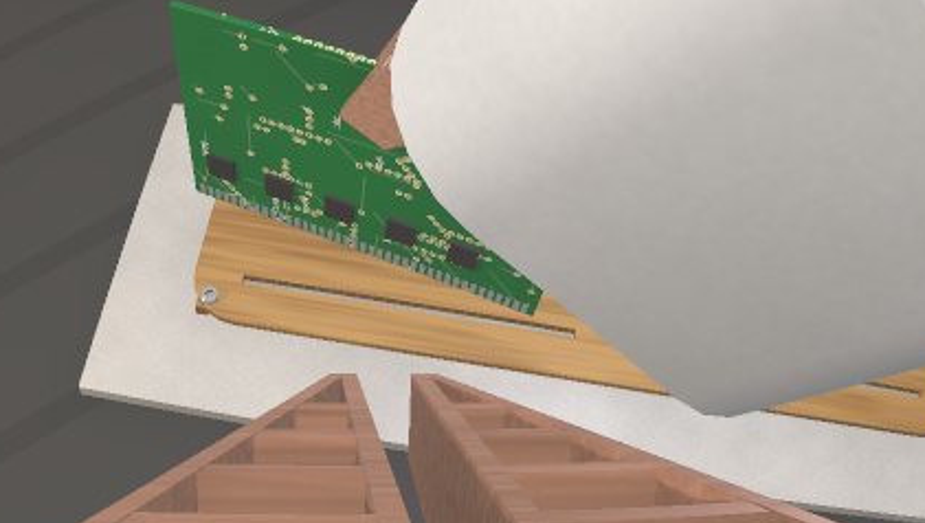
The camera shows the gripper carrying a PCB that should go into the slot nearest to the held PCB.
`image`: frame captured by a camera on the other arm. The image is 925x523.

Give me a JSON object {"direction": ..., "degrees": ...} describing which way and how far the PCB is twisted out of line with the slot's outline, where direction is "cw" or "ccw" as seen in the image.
{"direction": "cw", "degrees": 14}

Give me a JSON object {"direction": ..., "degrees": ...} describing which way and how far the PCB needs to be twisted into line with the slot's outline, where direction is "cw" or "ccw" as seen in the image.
{"direction": "ccw", "degrees": 14}

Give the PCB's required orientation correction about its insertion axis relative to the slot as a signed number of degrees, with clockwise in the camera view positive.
-14°

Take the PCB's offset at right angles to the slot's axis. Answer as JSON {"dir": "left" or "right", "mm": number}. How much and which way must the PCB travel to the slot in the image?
{"dir": "right", "mm": 14}

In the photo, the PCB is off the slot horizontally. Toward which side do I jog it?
The right side

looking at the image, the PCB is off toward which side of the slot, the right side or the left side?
the left side
